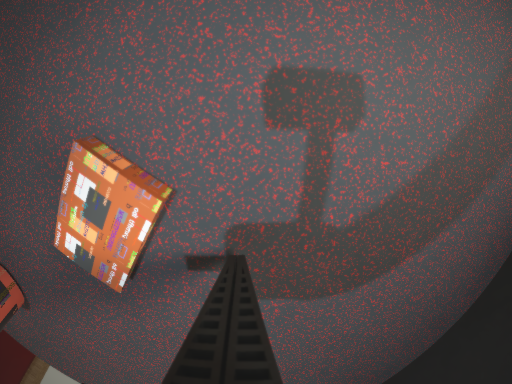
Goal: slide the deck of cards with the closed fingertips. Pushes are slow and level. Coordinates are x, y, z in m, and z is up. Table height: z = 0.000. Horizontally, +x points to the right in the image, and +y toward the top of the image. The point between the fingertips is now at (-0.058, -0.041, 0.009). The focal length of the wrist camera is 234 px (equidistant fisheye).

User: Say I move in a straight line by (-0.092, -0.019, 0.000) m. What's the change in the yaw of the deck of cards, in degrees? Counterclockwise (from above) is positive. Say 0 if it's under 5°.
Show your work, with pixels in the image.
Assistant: The push goes from (237, 258) to (118, 271).
In the image, it goes mostly left.
The center of mass is at (101, 222).
The push's line passes below the center of mass.
Pushing left, below the center of mass, turns it clockwise.
Answer: -16

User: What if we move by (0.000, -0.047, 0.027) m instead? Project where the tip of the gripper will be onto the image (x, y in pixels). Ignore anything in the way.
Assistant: (238, 335)
